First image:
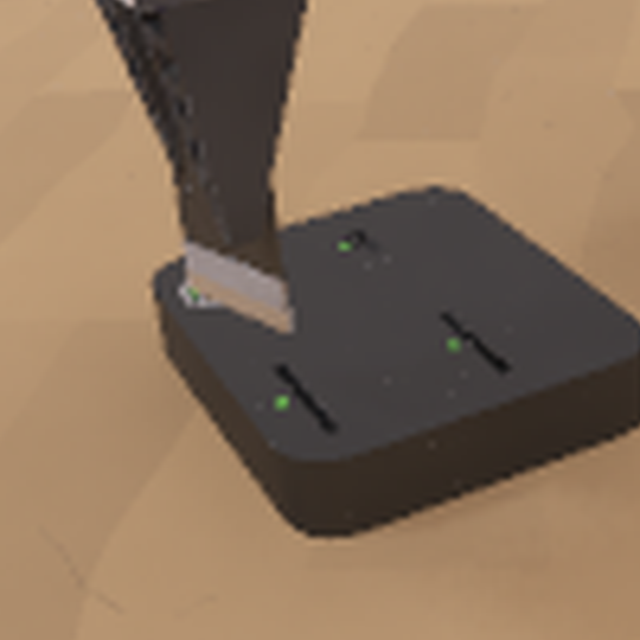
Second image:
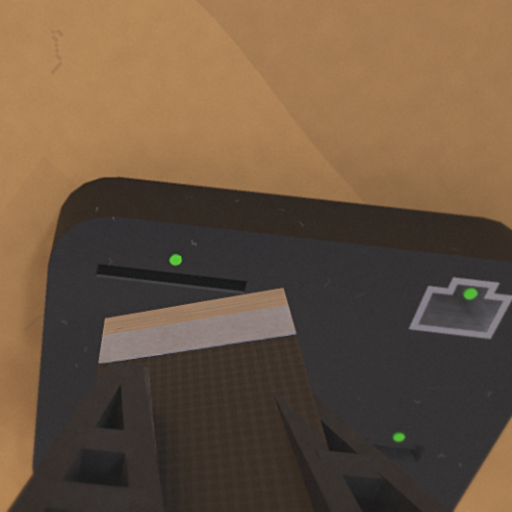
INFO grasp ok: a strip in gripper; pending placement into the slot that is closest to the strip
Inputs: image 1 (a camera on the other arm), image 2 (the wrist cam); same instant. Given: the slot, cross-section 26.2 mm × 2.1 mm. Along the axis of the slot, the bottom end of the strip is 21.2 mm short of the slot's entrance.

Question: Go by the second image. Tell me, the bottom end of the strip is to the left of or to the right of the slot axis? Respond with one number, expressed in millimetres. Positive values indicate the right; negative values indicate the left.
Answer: 2.6

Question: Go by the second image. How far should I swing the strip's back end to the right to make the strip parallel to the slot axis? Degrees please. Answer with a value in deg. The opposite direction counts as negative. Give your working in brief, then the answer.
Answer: Leading end at (191, 306)
30 mm back along its center line: (200, 478)
If it were straight, that would be at (215, 481)
The difference has a component of 14.9 px to the left
At about 10.18 px/mm, that's 14.9 / 10.18 = 1.5 mm
Its back end leans asin(1.5 / 30) = 3° that way, so its leading end points to the right
So: 3

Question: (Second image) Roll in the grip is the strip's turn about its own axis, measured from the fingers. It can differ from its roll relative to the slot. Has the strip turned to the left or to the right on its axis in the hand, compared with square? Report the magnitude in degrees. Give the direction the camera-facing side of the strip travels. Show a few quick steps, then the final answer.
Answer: Across its leading end, its midline runs from (106, 320) to (282, 290)
Square in the fingers, that would run from (104, 293) to (280, 319)
So it's rolled about 22° to the left
So: Left, 22°

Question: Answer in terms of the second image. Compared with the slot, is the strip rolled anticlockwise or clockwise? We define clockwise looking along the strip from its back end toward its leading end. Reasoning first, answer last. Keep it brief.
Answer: Across its leading end, its midline runs from (106, 320) to (282, 290)
Matched to the slot, that would run from (104, 293) to (280, 319)
So it's rolled about 22° anticlockwise
So: Anticlockwise

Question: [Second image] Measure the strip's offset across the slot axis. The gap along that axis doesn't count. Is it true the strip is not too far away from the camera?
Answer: Yes

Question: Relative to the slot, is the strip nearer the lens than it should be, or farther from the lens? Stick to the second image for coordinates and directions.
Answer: Nearer

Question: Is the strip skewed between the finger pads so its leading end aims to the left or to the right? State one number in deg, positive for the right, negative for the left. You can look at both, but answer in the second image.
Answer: 5
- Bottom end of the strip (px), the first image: (239, 309)
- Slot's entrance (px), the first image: (304, 396)
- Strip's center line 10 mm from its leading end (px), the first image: (232, 259)
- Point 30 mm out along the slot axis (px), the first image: (282, 249)
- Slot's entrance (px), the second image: (171, 278)
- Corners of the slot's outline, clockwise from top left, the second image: (98, 265), (247, 282), (244, 292), (97, 275)
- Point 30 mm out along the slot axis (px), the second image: (183, 398)
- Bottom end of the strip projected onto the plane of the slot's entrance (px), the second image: (181, 233)
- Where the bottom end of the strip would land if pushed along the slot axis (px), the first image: (257, 412)
